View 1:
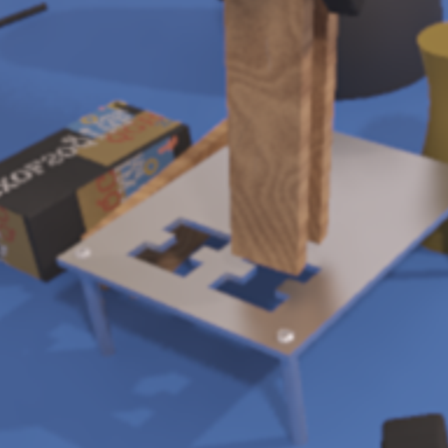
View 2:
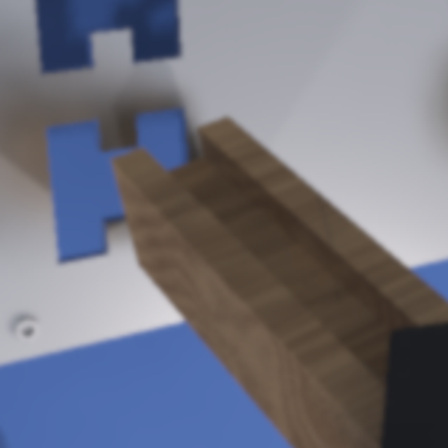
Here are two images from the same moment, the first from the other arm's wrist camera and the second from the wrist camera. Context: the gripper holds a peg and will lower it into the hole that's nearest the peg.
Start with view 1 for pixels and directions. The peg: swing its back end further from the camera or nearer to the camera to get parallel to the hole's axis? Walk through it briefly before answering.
Tip at (280, 246)
50 mm back along its center line: (281, 101)
If it were straight, that would be at (260, 94)
The difference has a component of 8.5 px nearer to the camera
At about 1.69 px/mm, that's 8.5 / 1.69 = 5.0 mm
Its back end leans asin(5.0 / 50) = 6° that way, so its tip points further from the camera
Final answer: further
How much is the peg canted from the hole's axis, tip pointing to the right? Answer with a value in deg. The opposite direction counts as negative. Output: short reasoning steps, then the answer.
Tip at (280, 246)
50 mm back along its center line: (281, 101)
If it were straight, that would be at (260, 94)
The difference has a component of 19.8 px to the right
At about 3.77 px/mm, that's 19.8 / 3.77 = 5.3 mm
Its back end leans asin(5.3 / 50) = 6° that way, so its tip points to the left
Final answer: -6
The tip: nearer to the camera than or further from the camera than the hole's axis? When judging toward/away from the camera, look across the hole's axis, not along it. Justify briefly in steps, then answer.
View 1: tip at (280, 246), hole at (265, 277)
View 2: tip at (180, 188), hole at (122, 185)
Let g be the gap along the axis, d the offset away from view 1's camera, and s the offset to the right in view 1
s ≈ 5.6 mm
In view 1 it looks 8.5 mm out along the axis: 0.81 g + 0.59 d - 0.01 s = 8.5
In view 2 it looks -5.3 mm across the axis (down is positive): -1.0 d + 0.04 s = -5.3
Solving: g = 6.5 mm, d = 5.5 mm
Final answer: further
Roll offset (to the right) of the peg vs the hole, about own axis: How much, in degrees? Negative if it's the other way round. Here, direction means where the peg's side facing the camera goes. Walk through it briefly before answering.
Across its tip, its midline runs from (250, 237) to (310, 255)
Matched to the hole, that would run from (254, 233) to (306, 259)
So it's rolled about 12° to the right
Final answer: 12
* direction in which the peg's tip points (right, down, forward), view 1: [-0.09, 0.78, 0.62]
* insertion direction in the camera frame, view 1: [0.03, 0.83, 0.56]
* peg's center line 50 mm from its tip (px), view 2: (320, 329)
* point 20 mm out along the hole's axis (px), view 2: (167, 217)
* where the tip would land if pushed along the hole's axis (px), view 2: (166, 178)
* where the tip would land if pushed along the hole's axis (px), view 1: (282, 264)
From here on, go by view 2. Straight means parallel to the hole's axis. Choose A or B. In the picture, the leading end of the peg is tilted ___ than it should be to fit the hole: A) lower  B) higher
B
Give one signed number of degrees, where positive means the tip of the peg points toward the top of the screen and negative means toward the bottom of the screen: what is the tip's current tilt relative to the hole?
8
